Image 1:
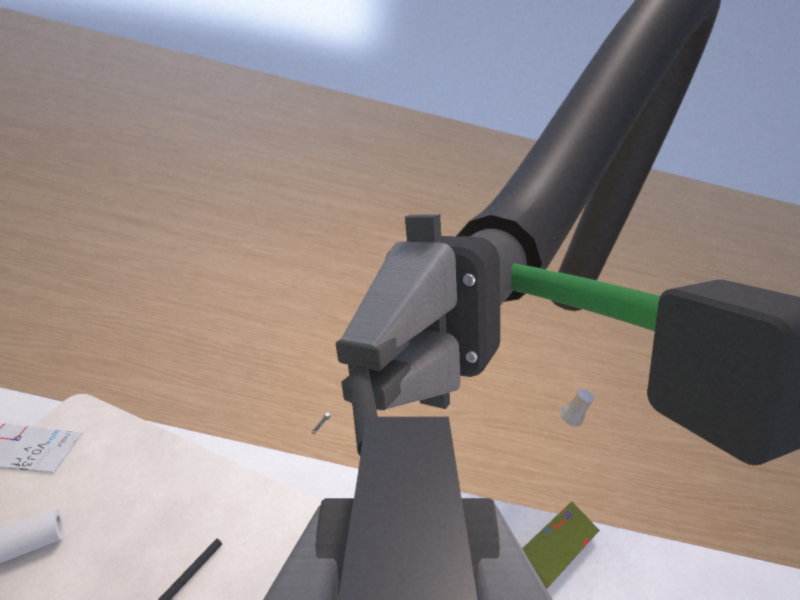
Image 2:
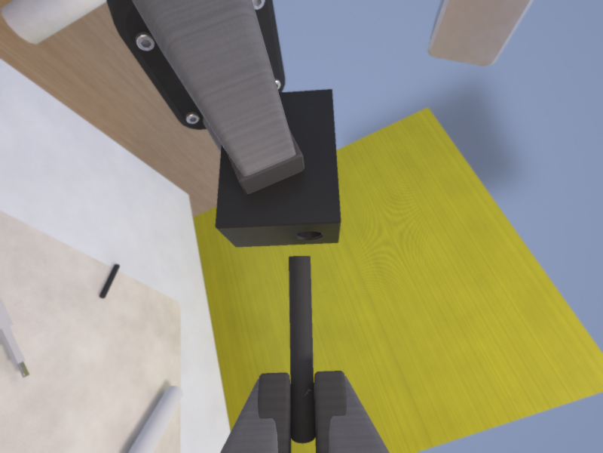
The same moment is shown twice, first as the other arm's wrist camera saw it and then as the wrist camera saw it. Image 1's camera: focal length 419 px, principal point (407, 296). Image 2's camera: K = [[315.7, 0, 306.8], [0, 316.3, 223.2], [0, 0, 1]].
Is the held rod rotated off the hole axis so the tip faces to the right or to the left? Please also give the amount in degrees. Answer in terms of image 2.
0°
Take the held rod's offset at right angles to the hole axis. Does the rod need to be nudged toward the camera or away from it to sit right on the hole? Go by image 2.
Toward it
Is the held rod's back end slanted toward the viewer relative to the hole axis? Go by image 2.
no
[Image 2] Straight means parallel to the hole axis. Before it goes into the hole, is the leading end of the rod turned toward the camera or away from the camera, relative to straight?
toward
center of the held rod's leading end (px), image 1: (370, 448)
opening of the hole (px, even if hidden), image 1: (405, 446)
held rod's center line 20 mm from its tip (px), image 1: (363, 403)
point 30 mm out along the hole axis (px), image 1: (405, 379)
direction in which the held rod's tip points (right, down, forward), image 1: [0.18, 0.31, -0.93]
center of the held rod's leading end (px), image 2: (299, 256)
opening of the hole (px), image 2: (309, 235)
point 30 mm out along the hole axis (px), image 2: (312, 353)
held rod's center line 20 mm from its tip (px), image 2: (301, 326)
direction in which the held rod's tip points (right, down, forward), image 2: [-0.02, -0.99, 0.16]
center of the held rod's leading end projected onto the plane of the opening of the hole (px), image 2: (299, 244)
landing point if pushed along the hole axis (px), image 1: (369, 458)
